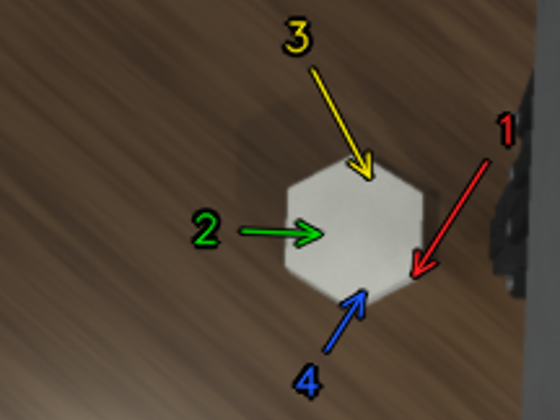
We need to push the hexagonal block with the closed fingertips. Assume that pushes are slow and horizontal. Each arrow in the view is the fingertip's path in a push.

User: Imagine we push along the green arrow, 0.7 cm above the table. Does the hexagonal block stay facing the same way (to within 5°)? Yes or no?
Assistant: Yes
